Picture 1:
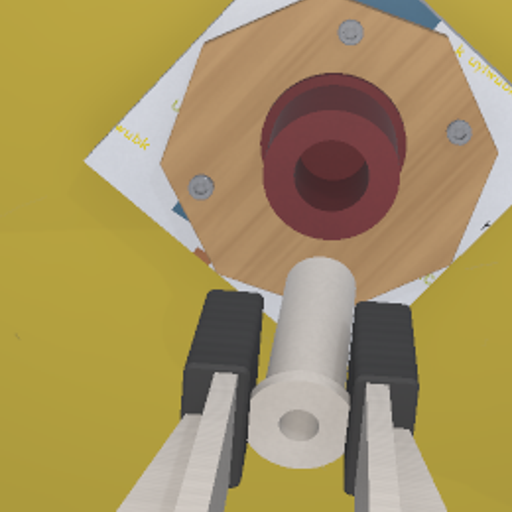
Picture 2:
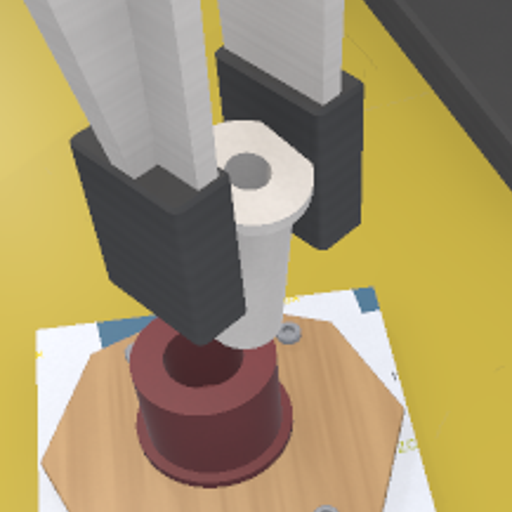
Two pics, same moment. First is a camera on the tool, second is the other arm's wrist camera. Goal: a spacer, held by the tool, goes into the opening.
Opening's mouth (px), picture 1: [331, 176]
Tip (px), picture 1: [320, 286]
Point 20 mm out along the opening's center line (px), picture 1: [328, 217]
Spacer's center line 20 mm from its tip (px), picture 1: [308, 367]
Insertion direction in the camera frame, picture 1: [-0.05, -0.21, 0.98]
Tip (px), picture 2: [243, 315]
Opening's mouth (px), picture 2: [203, 356]
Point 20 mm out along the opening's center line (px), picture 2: [187, 274]
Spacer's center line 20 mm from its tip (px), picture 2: [246, 233]
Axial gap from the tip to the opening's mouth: 0.0200 m
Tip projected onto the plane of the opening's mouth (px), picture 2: [253, 395]
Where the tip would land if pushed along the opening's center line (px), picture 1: [324, 238]

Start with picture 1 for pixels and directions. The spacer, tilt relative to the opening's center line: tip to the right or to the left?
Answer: Right

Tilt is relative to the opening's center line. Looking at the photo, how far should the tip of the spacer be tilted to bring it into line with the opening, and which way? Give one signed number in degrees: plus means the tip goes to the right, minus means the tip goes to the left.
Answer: -2.9°

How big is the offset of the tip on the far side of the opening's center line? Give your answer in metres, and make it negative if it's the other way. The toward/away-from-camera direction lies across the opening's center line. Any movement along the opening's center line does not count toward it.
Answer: +0.0123

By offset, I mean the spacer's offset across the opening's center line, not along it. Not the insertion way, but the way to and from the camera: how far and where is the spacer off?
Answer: 12.3 mm too far from the camera

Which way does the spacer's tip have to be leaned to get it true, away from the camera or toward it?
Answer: Away

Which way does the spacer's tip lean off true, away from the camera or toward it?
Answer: Toward

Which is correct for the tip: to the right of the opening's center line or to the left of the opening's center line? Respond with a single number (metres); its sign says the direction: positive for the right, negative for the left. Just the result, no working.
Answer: -0.0005
